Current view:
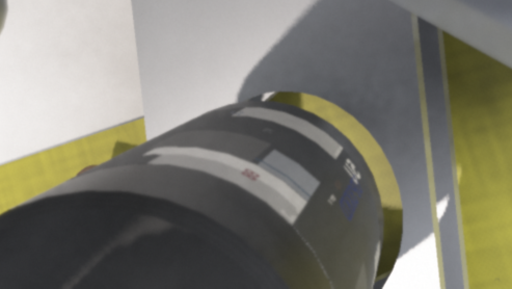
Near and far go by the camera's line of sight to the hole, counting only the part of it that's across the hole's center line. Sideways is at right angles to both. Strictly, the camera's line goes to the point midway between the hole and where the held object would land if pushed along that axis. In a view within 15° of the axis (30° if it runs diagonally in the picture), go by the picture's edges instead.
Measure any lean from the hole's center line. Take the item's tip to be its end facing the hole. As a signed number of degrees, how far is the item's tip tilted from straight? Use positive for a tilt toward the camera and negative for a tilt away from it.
-15°
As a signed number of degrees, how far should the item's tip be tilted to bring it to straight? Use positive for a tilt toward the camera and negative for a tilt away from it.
+15°
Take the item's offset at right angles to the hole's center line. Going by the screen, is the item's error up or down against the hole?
The error is up on the screen.
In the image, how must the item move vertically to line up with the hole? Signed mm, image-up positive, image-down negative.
-1.7 mm
